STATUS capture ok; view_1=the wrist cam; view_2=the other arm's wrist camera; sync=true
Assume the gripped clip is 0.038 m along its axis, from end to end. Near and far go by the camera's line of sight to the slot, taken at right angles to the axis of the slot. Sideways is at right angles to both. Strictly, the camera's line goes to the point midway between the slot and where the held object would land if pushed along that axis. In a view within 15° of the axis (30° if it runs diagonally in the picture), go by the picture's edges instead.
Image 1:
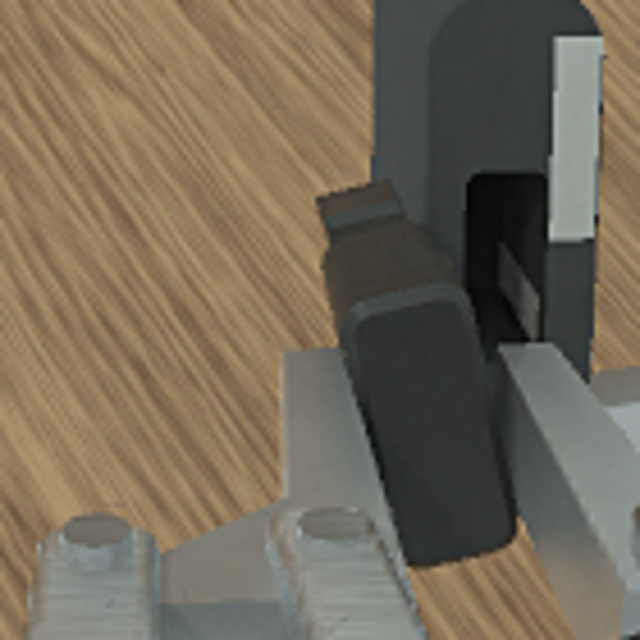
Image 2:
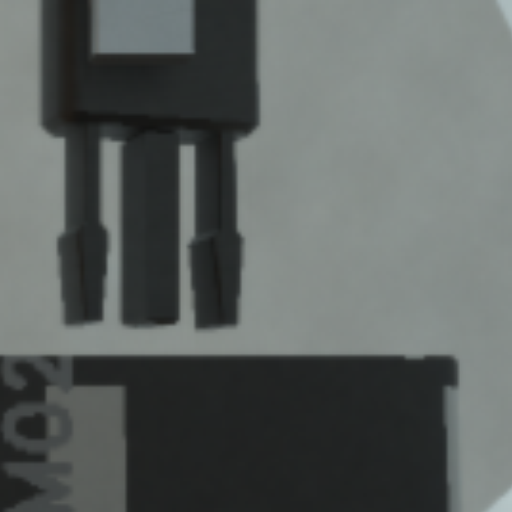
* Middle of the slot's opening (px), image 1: [505, 268]
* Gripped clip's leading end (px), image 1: [371, 270]
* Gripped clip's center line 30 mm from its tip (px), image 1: [417, 391]
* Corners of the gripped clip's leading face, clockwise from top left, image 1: [314, 196], [389, 178], [427, 342], [353, 359]
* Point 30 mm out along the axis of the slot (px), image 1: [579, 389]
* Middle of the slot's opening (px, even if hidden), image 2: [155, 357]
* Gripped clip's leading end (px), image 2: [150, 325]
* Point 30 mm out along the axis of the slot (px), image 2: [151, 62]
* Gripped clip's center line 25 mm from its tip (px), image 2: [149, 100]
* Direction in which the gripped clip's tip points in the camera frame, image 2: [-0.01, 0.99, -0.12]
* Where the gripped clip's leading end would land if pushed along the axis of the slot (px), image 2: [150, 362]
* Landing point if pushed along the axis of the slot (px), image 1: [365, 256]
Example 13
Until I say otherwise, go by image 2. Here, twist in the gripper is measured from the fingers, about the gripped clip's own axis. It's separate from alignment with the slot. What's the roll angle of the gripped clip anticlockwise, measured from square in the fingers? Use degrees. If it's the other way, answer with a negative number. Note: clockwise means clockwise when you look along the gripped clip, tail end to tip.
13
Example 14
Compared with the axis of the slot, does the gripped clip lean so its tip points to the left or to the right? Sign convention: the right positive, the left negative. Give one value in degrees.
-1
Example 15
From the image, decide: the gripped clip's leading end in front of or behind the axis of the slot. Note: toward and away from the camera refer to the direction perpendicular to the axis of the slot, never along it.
Behind
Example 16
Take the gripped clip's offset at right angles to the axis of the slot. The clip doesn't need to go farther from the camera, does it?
No, it doesn't.
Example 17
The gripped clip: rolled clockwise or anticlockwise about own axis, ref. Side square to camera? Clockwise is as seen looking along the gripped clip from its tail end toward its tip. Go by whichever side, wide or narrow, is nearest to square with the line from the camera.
Anticlockwise
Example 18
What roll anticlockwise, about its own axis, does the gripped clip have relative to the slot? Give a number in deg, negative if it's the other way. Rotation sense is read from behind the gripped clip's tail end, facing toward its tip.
13
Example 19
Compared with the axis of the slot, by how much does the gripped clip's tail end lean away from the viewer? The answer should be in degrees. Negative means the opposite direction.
1
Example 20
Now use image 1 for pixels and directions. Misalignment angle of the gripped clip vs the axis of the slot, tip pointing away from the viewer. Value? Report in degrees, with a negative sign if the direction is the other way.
1
